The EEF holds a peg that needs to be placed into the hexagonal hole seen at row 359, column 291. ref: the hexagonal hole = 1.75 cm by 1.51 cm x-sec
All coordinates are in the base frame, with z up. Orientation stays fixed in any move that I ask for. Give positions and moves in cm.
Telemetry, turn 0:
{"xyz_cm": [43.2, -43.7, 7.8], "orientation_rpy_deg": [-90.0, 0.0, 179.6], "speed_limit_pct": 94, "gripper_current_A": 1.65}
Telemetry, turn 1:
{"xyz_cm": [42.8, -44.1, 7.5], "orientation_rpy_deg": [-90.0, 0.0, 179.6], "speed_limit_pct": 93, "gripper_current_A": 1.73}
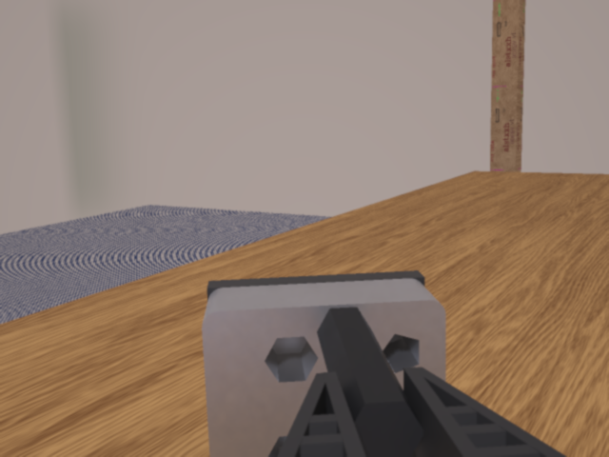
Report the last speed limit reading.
93%
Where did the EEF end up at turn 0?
[43.2, -43.7, 7.8]
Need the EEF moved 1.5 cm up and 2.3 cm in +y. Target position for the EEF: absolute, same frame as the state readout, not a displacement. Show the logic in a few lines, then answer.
Now at [42.8, -44.1, 7.5]
Move by [0.0, 2.3, 1.5]
x: 42.8 + 0.0 = 42.8
y: -44.1 + 2.3 = -41.8
z: 7.5 + 1.5 = 9.0
Answer: [42.8, -41.8, 9.0]
